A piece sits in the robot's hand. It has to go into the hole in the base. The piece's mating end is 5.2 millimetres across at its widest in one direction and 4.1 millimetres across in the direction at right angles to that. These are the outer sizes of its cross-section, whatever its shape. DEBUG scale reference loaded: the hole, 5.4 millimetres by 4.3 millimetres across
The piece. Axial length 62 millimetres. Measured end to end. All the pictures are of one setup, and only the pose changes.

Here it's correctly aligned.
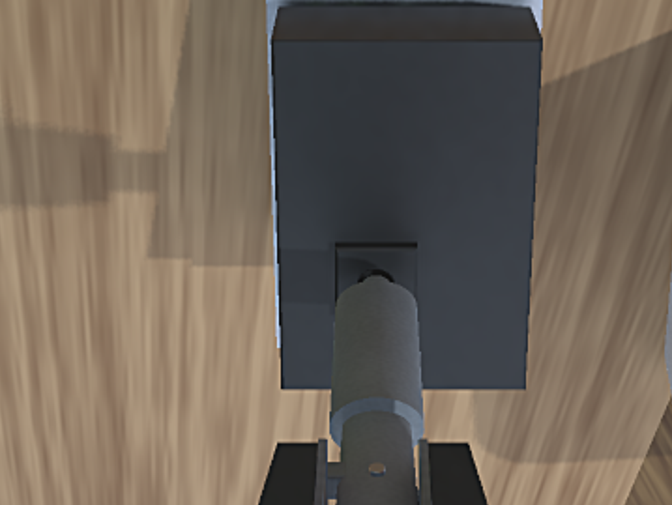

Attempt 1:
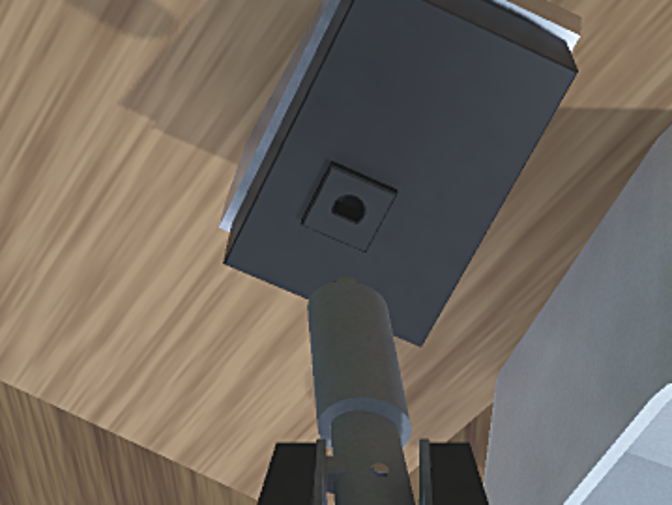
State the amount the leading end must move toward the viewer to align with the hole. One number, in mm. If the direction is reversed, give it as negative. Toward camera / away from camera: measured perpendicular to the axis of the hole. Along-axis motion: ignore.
0
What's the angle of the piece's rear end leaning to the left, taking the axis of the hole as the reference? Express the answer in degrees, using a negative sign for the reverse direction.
-5
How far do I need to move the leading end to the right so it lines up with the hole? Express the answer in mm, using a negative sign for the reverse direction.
0
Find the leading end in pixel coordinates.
x=345, y=291
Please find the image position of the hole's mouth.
x=348, y=210
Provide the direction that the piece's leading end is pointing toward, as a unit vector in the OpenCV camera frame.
[-0.08, -0.38, 0.92]
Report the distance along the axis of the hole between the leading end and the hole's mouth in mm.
29 mm

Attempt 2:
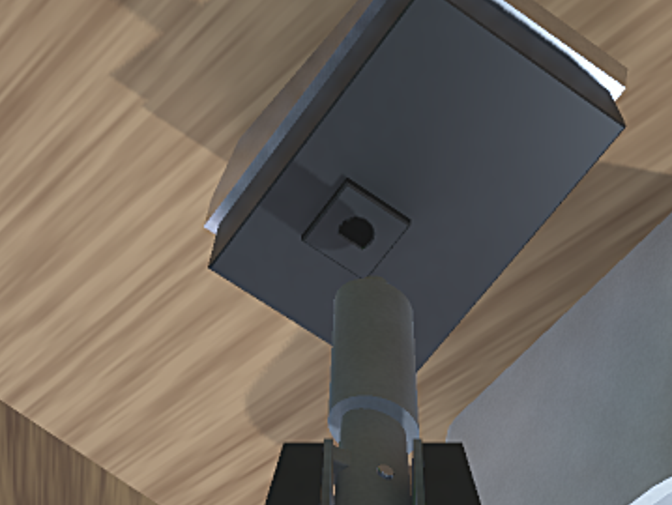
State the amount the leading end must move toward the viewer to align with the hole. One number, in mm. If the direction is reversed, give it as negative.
4
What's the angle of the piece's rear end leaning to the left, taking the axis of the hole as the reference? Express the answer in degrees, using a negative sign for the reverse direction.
0
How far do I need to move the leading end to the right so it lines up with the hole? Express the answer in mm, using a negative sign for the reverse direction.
-3
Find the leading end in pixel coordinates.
x=373, y=289
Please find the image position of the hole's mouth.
x=356, y=233
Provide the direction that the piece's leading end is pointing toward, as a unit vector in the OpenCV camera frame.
[0.00, -0.39, 0.92]
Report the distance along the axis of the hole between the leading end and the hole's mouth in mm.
11 mm

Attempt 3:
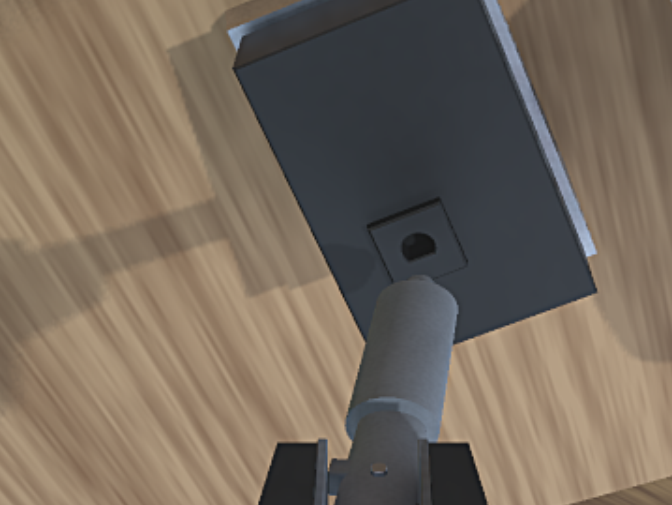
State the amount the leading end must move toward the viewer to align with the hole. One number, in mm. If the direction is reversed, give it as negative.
0
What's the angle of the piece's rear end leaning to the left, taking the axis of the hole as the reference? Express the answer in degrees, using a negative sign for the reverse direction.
7
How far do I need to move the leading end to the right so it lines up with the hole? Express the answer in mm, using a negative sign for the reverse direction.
0
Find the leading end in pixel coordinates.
x=420, y=289
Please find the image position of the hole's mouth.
x=418, y=248
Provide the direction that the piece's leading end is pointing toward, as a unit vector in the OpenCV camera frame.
[0.13, -0.39, 0.91]
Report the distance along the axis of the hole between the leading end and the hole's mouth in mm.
14 mm

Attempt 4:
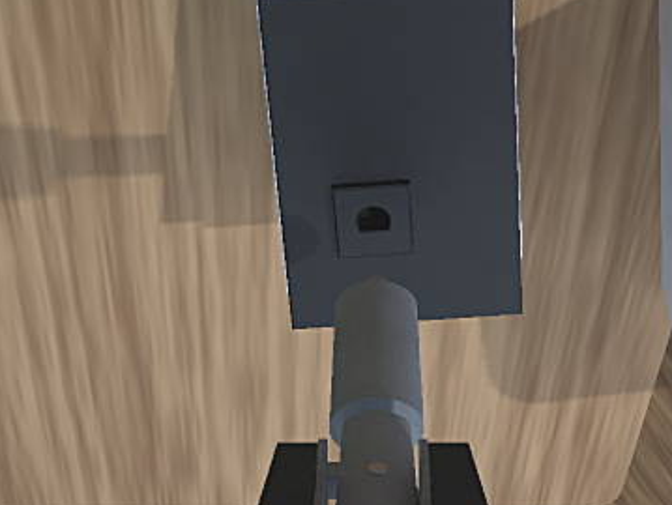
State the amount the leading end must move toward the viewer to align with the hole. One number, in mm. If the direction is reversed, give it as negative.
4
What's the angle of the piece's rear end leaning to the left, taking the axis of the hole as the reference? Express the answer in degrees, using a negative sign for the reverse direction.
1
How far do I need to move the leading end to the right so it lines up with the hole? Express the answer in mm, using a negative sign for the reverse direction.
0
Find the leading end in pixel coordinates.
x=376, y=289
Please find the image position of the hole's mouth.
x=373, y=222
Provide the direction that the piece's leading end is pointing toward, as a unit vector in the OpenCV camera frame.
[0.00, -0.39, 0.92]
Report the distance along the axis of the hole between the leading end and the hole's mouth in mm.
17 mm

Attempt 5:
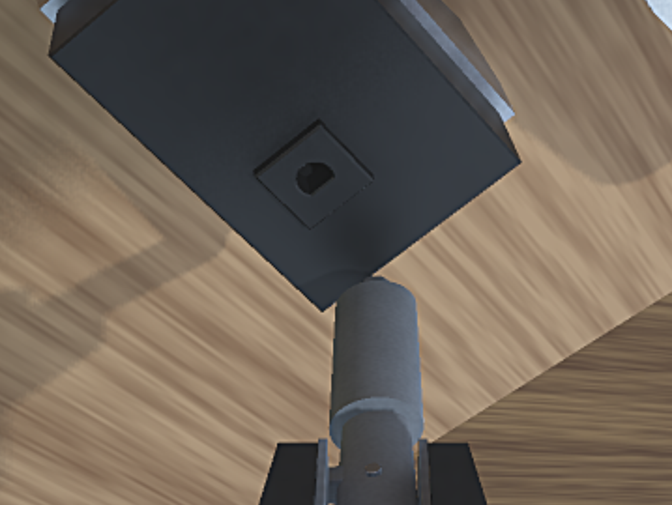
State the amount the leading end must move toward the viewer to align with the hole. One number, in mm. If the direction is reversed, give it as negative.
21
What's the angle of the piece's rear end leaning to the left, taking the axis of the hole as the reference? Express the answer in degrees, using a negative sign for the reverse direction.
6
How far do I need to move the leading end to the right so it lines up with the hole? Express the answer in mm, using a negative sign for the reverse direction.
-6
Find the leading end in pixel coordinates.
x=375, y=289
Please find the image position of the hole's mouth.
x=314, y=179
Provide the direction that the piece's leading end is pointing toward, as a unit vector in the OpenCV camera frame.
[0.00, -0.39, 0.92]
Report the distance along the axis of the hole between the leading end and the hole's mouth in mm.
1 mm
